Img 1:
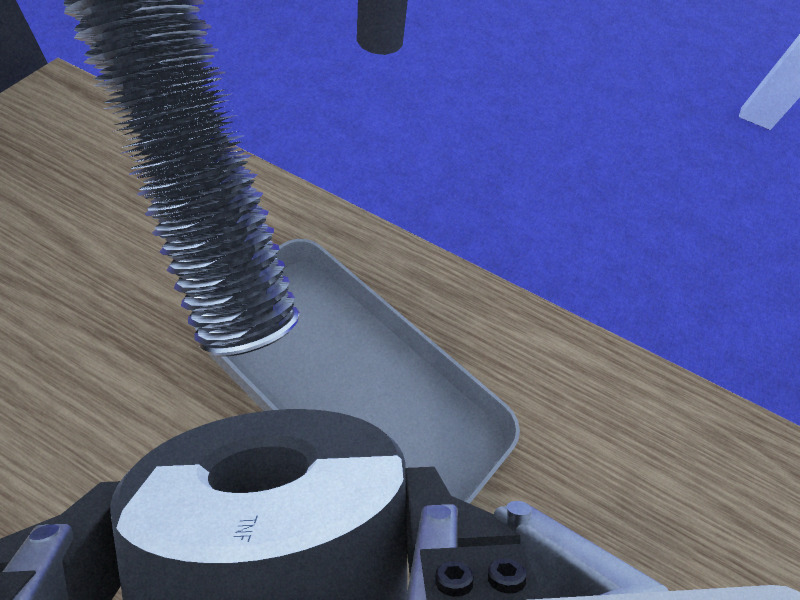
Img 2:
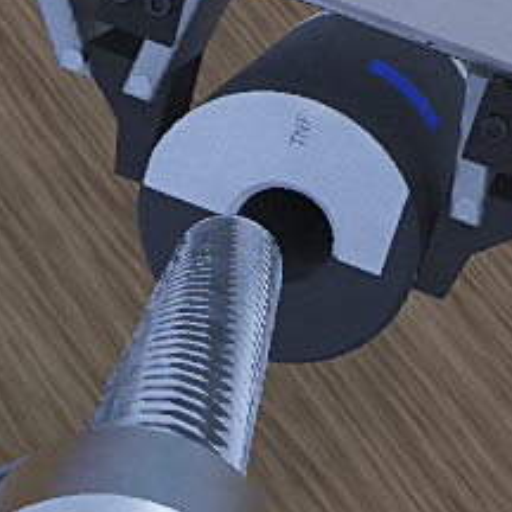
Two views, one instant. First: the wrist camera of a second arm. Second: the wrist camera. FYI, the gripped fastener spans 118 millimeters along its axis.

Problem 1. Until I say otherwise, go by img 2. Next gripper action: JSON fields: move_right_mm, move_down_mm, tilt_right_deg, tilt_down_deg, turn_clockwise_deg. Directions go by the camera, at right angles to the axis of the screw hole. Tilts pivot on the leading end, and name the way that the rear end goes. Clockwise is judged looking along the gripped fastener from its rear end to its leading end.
{"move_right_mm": -0.3, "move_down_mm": 8.3, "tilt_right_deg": -14, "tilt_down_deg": 7, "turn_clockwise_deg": 0}
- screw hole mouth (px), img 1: (258, 460)
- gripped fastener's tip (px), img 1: (251, 332)
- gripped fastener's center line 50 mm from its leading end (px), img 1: (152, 52)
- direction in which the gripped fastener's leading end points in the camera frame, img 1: [0.20, 0.90, 0.39]
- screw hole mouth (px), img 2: (280, 239)
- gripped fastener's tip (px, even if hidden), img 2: (228, 264)
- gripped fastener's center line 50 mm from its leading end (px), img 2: (193, 370)
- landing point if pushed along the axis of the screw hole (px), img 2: (280, 202)
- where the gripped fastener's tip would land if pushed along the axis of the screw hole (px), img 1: (262, 479)
